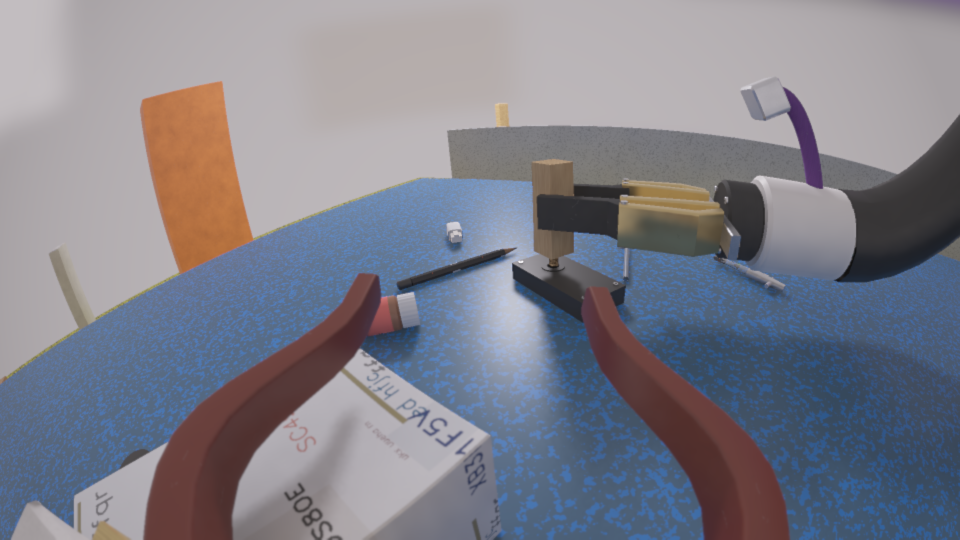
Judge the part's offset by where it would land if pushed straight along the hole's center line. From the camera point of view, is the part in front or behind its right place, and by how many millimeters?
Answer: In front, 3.2 mm
